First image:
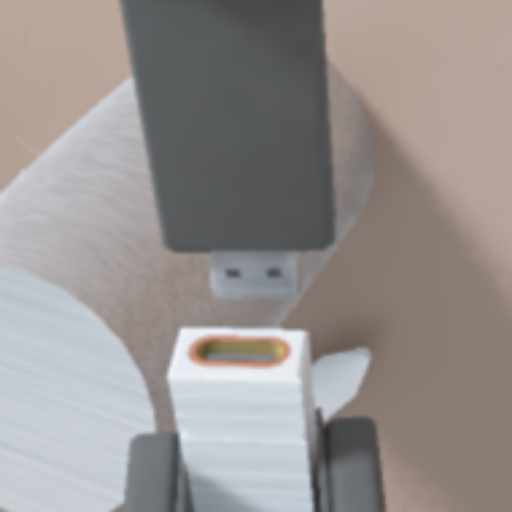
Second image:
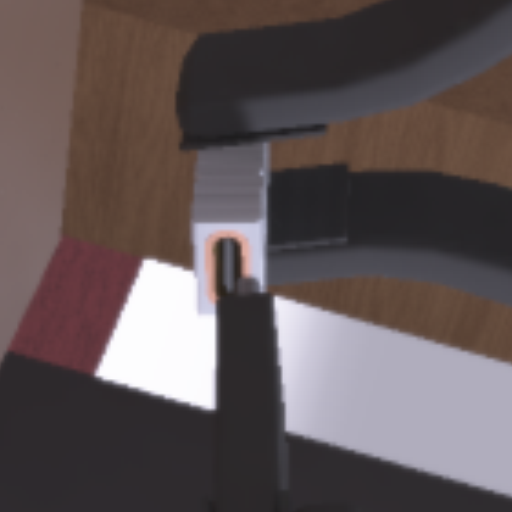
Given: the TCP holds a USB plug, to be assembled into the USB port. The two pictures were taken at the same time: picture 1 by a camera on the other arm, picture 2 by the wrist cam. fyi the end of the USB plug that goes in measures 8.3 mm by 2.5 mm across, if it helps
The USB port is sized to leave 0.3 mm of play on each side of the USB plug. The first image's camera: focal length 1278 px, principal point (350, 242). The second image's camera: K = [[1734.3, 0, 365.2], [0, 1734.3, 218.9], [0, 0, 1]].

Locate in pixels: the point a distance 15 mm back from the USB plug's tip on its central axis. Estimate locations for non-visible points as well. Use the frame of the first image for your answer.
(242, 161)
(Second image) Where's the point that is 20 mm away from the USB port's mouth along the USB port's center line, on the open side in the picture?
(220, 396)
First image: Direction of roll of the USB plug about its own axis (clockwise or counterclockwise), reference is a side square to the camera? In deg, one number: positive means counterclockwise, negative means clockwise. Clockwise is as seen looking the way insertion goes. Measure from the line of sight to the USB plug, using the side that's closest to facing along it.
-9.1
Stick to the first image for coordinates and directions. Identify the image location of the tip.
(257, 290)
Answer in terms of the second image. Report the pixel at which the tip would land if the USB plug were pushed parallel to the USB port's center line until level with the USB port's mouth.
(253, 245)
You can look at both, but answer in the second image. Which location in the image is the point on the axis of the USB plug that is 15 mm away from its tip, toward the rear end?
(251, 408)
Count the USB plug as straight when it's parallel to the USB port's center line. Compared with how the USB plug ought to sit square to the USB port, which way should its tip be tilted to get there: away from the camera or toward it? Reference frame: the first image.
Toward it
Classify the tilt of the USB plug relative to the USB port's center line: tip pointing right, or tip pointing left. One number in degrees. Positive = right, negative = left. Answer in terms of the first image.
-0.1
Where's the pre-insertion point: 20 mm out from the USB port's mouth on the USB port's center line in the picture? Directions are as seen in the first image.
(216, 189)
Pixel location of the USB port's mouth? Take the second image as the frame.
(228, 270)
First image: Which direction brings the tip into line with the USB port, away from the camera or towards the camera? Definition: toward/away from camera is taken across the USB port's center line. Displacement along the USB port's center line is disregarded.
Away
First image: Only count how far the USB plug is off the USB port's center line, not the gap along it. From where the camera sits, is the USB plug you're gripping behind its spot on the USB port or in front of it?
In front
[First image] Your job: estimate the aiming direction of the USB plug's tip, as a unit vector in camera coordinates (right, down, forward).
[0.04, 0.76, 0.65]
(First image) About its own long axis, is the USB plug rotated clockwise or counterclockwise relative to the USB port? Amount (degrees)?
3.5° counterclockwise
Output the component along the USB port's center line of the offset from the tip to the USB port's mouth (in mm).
10.4
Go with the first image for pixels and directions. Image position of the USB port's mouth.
(239, 351)
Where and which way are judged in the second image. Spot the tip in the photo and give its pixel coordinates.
(250, 307)
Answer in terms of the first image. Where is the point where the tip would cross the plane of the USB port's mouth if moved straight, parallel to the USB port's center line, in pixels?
(267, 371)
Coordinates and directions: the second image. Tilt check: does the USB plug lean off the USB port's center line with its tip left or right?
Left
